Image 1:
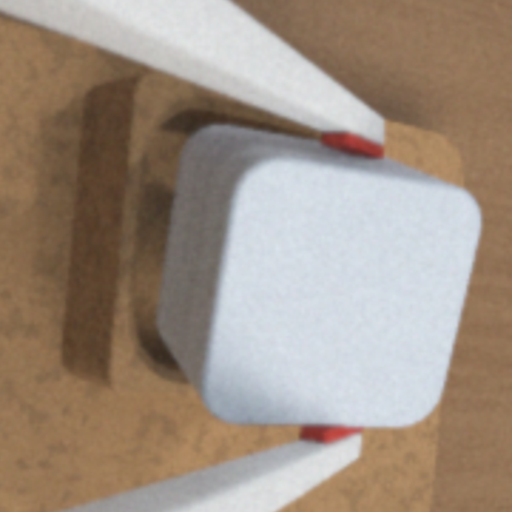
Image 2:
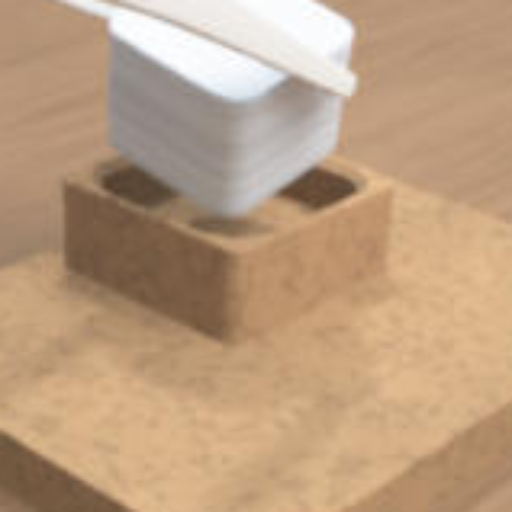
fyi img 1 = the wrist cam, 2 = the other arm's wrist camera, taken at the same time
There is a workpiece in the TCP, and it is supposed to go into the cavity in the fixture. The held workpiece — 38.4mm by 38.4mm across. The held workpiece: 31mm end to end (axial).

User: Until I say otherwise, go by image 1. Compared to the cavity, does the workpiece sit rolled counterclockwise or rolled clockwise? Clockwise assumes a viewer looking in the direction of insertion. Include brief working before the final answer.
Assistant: Across its leading end, its midline runs from (261, 351) to (299, 141)
Matched to the cavity, that would run from (258, 350) to (302, 142)
So it's rolled about 2° counterclockwise
Answer: Counterclockwise
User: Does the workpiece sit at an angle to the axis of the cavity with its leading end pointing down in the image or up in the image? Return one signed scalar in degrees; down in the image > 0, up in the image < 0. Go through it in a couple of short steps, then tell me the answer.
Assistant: Leading end at (280, 249)
30 mm back along its center line: (346, 302)
If it were straight, that would be at (390, 256)
The difference has a component of 48.4 px down in the image
At about 6.86 px/mm, that's 48.4 / 6.86 = 7.1 mm
Its back end leans asin(7.1 / 30) = 14° that way, so its leading end points up in the image
Answer: -14
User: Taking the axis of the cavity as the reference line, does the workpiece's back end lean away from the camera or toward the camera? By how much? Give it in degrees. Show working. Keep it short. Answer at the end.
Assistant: Leading end at (280, 249)
30 mm back along its center line: (346, 302)
If it were straight, that would be at (390, 256)
The difference has a component of 35.3 px toward the camera
At about 5.41 px/mm, that's 35.3 / 5.41 = 6.5 mm
Its back end leans asin(6.5 / 30) = 13° that way, so its leading end points away from the camera
Answer: 13° toward
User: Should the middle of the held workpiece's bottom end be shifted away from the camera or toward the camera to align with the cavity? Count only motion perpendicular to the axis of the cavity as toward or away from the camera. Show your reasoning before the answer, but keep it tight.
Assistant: Image 1: leading end at (280, 249), cavity at (265, 249)
Image 2: leading end at (221, 140), cavity at (229, 177)
Let g be the gap along the axis, d the offset away from image 1's camera, and s the offset downward in image 1
s ≈ -0.2 mm
In image 1 it looks 2.4 mm out along the axis: 0.52 g + 0.85 d = 2.4
In image 2 it looks 7.8 mm out along the axis: 0.92 g + 0.31 d - 0.25 s = 7.8
Solving: g = 9.4 mm, d = -2.9 mm
Answer: Away
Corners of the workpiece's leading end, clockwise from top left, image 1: (188, 121), (398, 159), (356, 356), (154, 345)
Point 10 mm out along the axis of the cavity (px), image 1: (296, 251)
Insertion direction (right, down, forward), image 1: [-0.67, -0.09, 0.74]
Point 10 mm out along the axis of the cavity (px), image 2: (231, 135)
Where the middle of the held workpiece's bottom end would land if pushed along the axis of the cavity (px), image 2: (220, 180)
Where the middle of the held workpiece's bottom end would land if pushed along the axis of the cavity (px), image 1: (251, 247)
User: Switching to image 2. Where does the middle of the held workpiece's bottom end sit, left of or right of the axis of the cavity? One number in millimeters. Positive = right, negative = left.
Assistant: -2.1
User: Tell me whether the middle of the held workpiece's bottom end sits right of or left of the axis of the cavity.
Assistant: Left
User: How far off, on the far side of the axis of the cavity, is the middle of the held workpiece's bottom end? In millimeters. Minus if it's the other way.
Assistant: -2.2
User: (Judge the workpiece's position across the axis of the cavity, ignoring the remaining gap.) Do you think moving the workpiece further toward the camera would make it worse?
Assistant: Yes
